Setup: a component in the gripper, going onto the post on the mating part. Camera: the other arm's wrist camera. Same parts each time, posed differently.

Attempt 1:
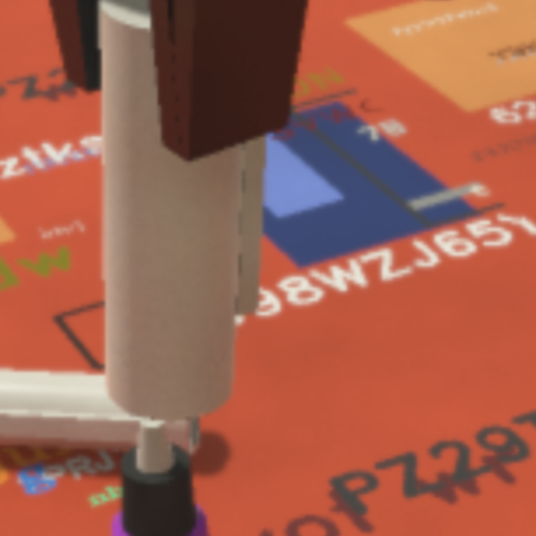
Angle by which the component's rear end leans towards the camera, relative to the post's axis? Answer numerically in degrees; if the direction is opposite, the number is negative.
-1.3
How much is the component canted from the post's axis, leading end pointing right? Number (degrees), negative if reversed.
-3.6
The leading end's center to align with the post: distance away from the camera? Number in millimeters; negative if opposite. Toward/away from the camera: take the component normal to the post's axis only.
6.3
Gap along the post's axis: 8.8 mm

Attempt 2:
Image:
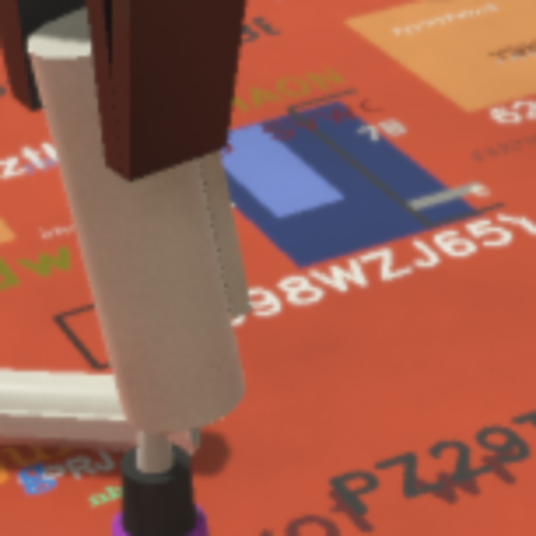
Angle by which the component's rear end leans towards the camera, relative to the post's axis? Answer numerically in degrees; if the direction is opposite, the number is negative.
-4.3
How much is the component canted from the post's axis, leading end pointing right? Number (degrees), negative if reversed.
8.9
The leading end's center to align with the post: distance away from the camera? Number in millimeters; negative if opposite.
4.3
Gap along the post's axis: 5.5 mm

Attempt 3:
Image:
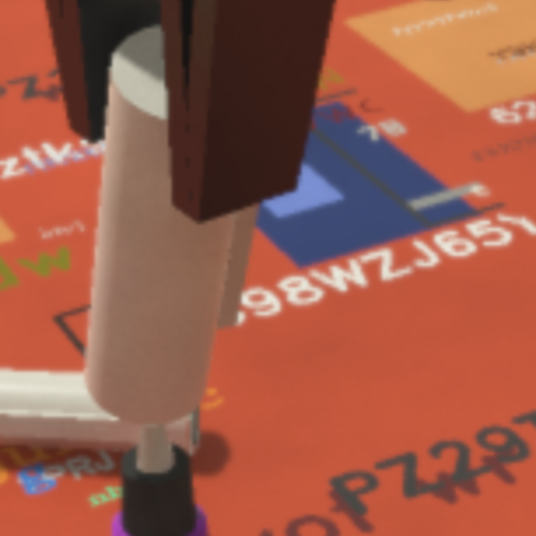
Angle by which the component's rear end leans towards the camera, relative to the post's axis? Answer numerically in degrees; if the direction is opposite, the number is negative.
14.3
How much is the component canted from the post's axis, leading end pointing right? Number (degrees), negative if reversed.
-8.0
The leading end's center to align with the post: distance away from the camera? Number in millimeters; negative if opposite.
-1.4
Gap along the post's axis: 5.0 mm

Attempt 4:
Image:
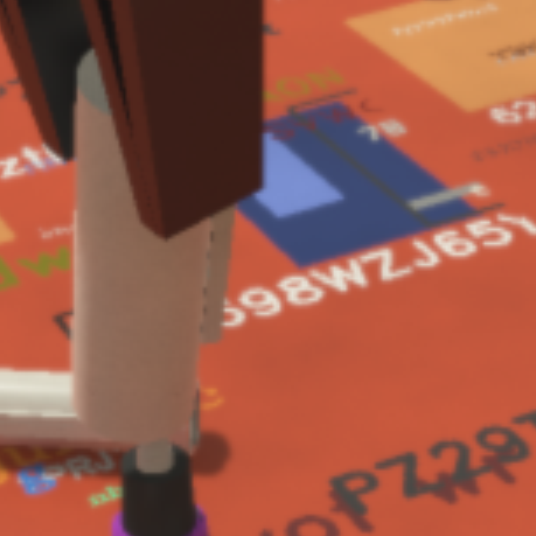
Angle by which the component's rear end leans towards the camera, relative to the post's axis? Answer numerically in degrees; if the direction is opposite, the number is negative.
11.0
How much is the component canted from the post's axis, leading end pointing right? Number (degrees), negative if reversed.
-5.6
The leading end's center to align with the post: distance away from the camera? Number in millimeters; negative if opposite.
1.2
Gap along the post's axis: 3.9 mm

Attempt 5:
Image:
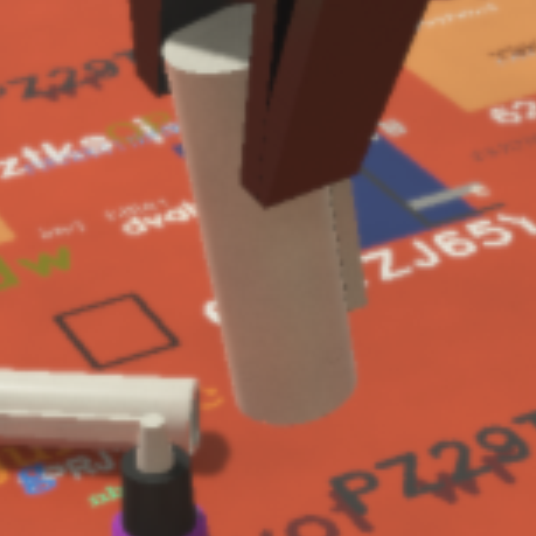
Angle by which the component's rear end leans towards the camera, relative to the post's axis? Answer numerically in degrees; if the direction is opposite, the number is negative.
1.4
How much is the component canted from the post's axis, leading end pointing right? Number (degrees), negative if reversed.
8.3
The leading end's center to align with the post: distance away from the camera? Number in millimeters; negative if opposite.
-0.9
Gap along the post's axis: 3.1 mm
